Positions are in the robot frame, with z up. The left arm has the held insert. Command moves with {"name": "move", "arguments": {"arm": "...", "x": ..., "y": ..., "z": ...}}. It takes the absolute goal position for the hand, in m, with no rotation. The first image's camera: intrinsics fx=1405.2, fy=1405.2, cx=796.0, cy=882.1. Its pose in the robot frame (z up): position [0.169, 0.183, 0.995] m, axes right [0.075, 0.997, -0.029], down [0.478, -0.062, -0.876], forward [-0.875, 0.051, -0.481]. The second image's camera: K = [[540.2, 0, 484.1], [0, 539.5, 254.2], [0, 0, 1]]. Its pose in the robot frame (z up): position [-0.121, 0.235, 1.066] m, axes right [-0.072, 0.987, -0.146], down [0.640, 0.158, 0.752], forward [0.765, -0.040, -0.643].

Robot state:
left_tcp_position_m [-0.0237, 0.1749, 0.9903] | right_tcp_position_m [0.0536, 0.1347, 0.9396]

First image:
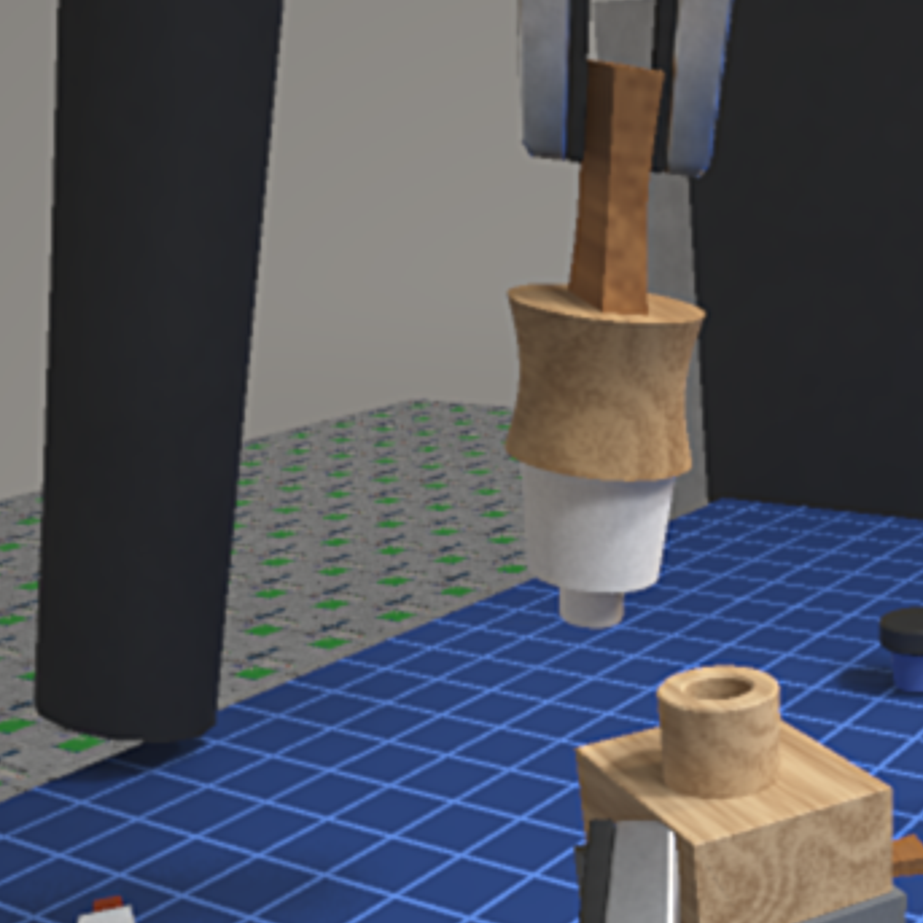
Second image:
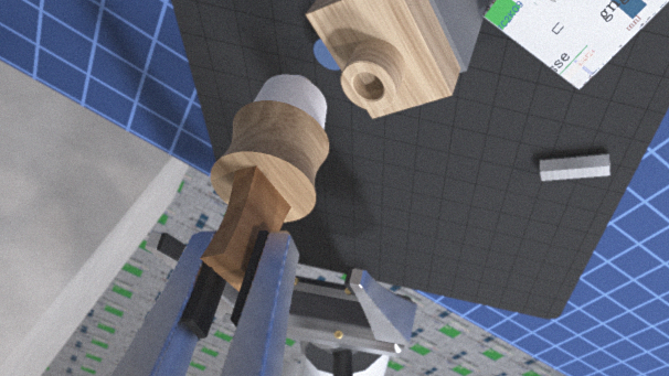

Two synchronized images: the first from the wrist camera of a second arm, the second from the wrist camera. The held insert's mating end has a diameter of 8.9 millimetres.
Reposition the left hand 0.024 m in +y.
{"name": "move", "arguments": {"arm": "left", "x": -0.0237, "y": 0.1989, "z": 0.9903}}
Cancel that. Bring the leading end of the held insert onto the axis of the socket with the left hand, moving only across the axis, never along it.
{"name": "move", "arguments": {"arm": "left", "x": -0.0202, "y": 0.1924, "z": 0.9903}}
